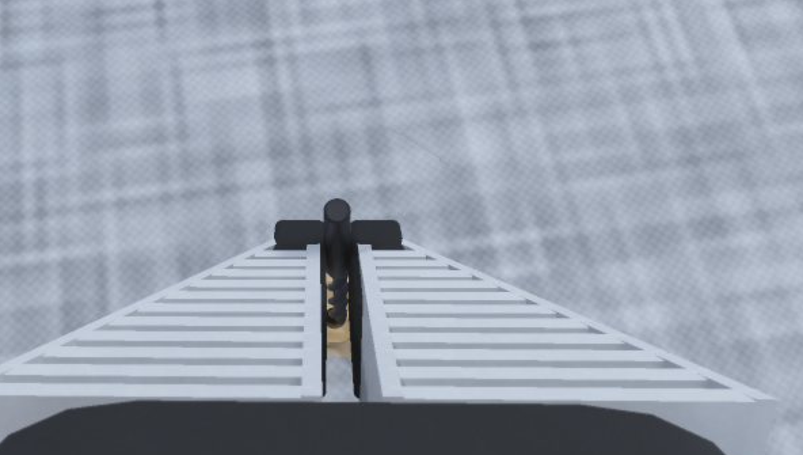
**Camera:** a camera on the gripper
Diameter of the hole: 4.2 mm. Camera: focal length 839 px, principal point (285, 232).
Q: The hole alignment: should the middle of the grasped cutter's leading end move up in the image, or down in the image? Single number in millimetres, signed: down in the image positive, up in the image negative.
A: 0.4
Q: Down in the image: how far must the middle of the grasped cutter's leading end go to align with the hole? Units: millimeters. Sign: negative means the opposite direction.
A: 0.4
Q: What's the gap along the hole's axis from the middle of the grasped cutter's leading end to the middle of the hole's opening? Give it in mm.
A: Can't tell exactly when looking along the axis: probably 0 to 10 mm. A side view would settle it.
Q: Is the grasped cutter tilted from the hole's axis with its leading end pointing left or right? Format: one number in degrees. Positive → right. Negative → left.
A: 2
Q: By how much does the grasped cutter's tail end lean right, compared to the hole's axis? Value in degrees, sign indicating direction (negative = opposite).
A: -2
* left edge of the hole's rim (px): (323, 318)
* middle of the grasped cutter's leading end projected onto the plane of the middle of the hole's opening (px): (337, 316)
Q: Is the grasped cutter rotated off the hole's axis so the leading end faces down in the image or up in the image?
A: down
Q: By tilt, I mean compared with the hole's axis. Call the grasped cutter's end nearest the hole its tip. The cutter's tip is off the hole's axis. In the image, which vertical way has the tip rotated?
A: Down
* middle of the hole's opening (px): (334, 318)
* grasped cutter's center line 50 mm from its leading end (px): (337, 226)
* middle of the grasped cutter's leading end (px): (337, 317)
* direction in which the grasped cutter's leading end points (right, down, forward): [0.06, 0.34, 0.94]
